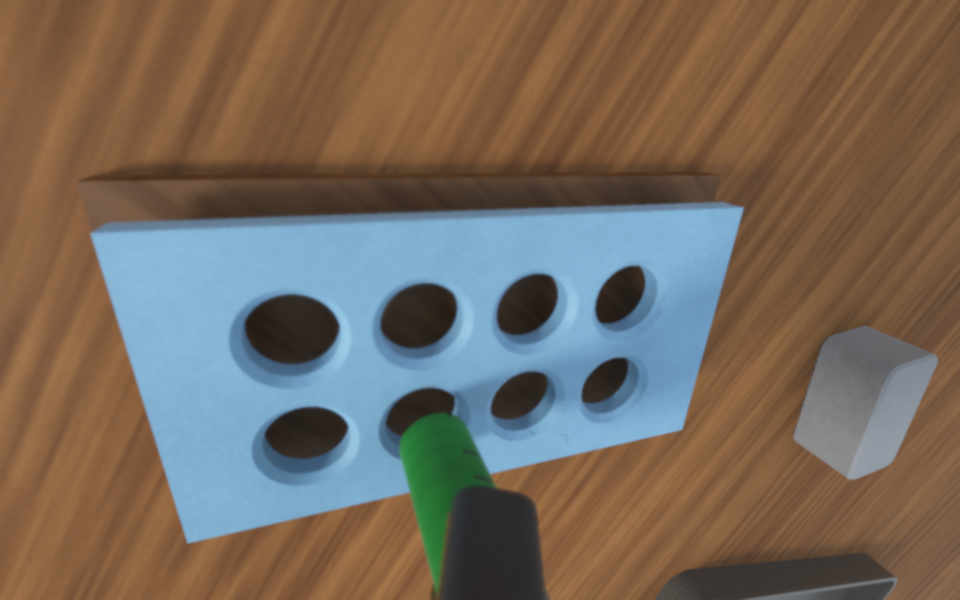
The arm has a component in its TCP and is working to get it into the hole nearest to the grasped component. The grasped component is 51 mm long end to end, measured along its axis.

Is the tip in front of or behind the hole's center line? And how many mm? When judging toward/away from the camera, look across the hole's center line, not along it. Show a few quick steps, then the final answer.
Tip at [434, 441], hole at [425, 424]
Gap along the axis ≈ 4.8 mm
Pushed straight in, it lands at [428, 426]
Its miss has a component of 2.7 px away from the viewer
Scale that way ≈ 3.68 px/mm
Offset = 2.7 / 3.68 = 0.7 mm
Answer: Behind, 0.7 mm

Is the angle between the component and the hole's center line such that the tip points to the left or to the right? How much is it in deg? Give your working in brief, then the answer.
Tip at [434, 441]
10 mm back along its center line: [447, 477]
If it were straight, that would be at [447, 477]
The difference has a component of 0.5 px to the right
At about 5.6 px/mm, that's 0.5 / 5.6 = 0.1 mm
Its rear end leans asin(0.1 / 10) = 1° that way, so its tip points to the left
Answer: Left, 1°
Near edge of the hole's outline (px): [415, 395]
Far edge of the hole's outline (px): [435, 451]
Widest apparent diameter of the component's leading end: 72 px
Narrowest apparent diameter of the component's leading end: 53 px
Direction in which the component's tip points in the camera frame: [-0.33, -0.39, 0.86]
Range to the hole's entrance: 9.9 cm
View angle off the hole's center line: 41°
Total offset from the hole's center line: 0.9 mm
